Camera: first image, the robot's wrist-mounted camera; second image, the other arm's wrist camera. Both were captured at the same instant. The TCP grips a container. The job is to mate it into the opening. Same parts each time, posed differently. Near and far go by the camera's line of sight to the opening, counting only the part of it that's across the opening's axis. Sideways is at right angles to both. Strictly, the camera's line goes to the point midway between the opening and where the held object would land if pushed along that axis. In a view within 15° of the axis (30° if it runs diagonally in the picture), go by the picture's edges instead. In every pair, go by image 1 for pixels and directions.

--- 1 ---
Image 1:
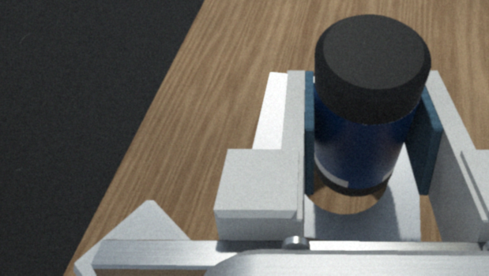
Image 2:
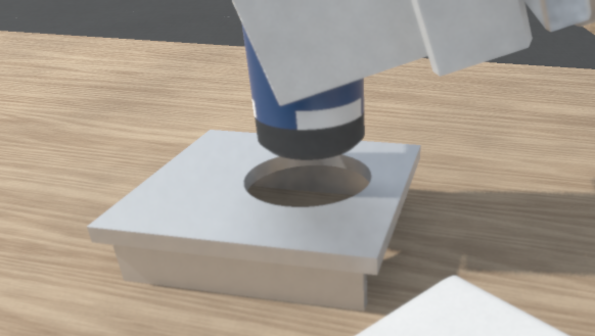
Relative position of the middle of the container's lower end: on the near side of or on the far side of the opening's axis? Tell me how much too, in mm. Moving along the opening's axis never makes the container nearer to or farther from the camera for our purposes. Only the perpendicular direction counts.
near side, 0.6 mm

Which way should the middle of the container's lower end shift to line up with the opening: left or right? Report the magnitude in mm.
left, 3.0 mm
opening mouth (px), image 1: [342, 169]

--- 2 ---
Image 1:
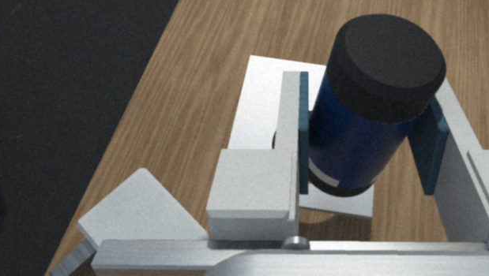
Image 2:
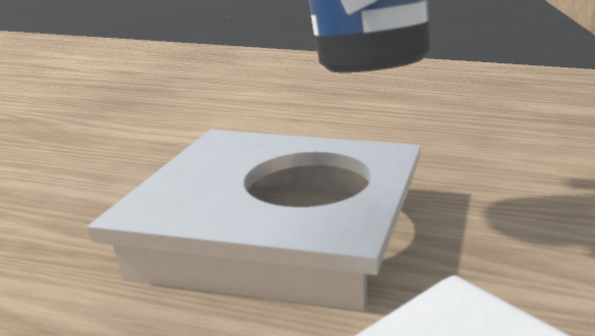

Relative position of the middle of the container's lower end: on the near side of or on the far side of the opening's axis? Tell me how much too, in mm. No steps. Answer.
near side, 15.3 mm

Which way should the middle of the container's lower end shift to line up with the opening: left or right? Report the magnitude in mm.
left, 11.1 mm
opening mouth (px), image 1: [311, 145]

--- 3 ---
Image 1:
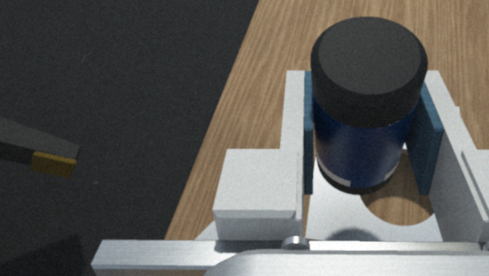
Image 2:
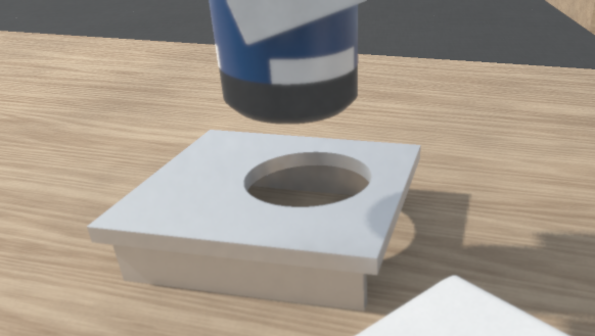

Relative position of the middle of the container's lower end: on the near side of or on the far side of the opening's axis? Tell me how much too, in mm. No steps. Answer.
near side, 9.1 mm

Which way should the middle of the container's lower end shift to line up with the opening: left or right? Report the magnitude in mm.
right, 17.2 mm
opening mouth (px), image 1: [398, 184]

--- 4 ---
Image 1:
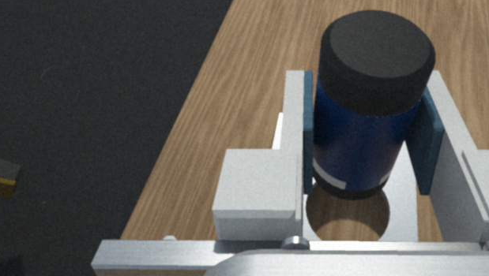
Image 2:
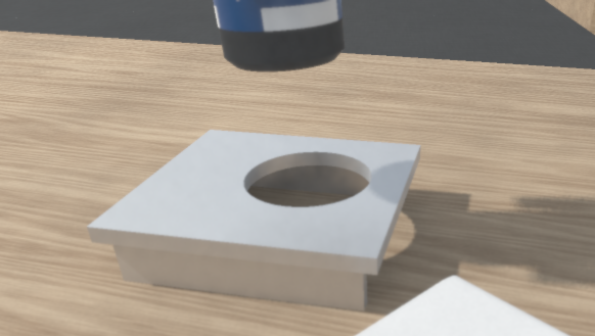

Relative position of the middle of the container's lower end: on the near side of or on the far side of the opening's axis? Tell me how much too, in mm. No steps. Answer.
far side, 1.6 mm

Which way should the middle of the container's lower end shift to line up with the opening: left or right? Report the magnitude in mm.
right, 2.8 mm
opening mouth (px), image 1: [347, 207]

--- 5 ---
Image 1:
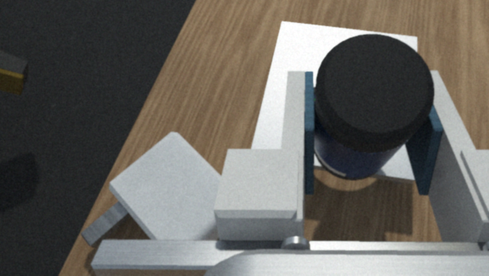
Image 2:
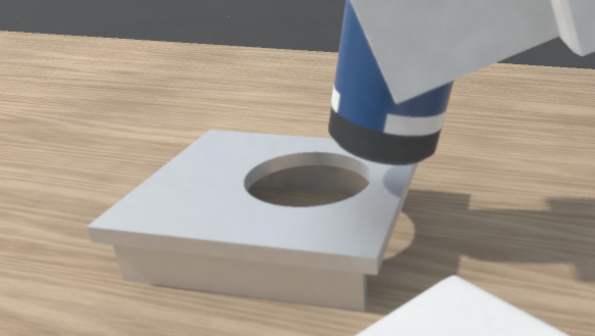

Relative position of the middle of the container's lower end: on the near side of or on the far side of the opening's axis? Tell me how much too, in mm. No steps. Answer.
near side, 18.8 mm

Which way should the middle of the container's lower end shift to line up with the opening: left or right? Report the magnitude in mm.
left, 3.4 mm
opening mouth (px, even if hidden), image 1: [347, 108]
